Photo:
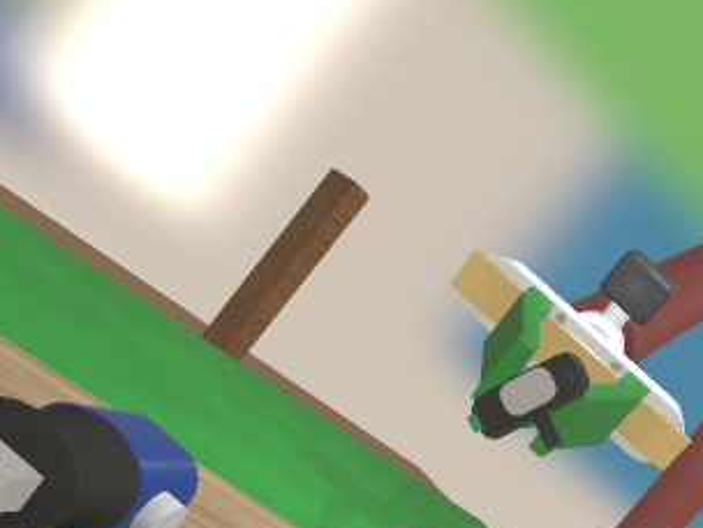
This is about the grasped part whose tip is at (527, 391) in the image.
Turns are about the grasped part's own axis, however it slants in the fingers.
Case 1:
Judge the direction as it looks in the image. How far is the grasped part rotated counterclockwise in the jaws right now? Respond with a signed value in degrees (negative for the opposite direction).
-22.2
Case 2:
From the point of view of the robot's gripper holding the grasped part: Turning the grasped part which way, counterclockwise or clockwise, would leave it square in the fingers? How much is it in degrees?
22.2° clockwise
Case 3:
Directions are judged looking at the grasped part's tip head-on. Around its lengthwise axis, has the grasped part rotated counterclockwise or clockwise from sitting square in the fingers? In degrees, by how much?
22.2° clockwise
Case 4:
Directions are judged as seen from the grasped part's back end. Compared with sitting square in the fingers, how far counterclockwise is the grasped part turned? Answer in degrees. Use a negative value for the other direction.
22.2
